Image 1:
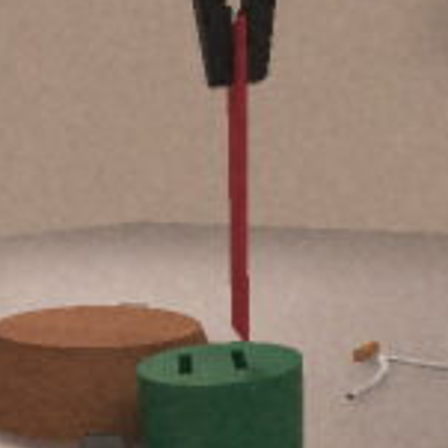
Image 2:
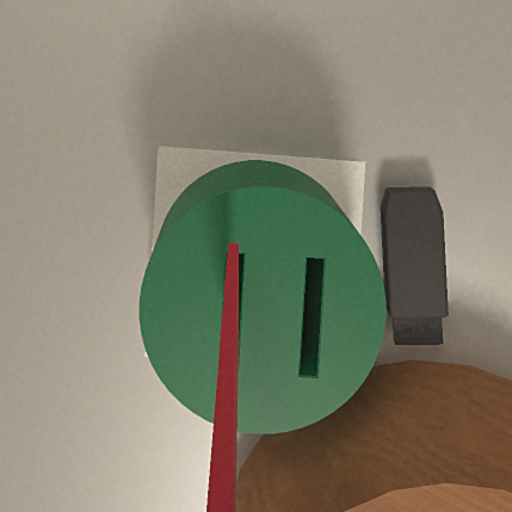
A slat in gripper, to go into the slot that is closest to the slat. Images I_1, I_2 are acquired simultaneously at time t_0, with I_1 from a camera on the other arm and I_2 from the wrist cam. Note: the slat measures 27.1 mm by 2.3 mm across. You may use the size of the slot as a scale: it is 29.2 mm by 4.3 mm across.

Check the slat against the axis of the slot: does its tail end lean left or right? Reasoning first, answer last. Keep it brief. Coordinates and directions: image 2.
Tip at (233, 301)
50 mm back along its center line: (228, 422)
If it were straight, that would be at (237, 421)
The difference has a component of 8.8 px left
At about 6.42 px/mm, that's 8.8 / 6.42 = 1.4 mm
Its tail end leans asin(1.4 / 50) = 2° that way, so its tip points right
Answer: Left

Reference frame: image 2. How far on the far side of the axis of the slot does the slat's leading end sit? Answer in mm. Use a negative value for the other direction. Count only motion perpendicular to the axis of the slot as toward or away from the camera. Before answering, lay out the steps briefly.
Image 2: tip at (233, 301), slot at (232, 312)
Image 1: tip at (239, 333), slot at (238, 359)
Let g be the gap along the axis, d the offset away from image 2's camera, and s the offset to the right in image 2
s ≈ 0.4 mm
In image 2 it looks -2.4 mm out along the axis: 0.36 g + 0.93 d = -2.4
In image 1 it looks 9.1 mm out along the axis: 0.97 g + 0.24 d - 0.04 s = 9.1
Solving: g = 11.1 mm, d = -6.9 mm
Answer: -6.9

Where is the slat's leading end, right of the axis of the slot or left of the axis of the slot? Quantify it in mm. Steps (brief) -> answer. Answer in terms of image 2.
Tip at (233, 301), slot at (232, 312)
Gap along the axis ≈ 11.1 mm
Pushed straight in, it lands at (232, 284)
Its miss has a component of 1.6 px right
Scale that way ≈ 4.04 px/mm
Offset = 1.6 / 4.04 = 0.4 mm
Answer: Right, 0.4 mm

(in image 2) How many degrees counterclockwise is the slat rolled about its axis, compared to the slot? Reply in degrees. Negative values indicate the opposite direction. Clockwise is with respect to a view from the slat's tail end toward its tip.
4
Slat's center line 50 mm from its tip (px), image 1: (237, 181)
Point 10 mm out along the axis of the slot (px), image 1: (237, 332)
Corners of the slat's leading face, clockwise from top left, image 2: (228, 242), (238, 242), (238, 360), (228, 359)
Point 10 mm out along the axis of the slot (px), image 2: (232, 329)
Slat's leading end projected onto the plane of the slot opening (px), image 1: (240, 363)
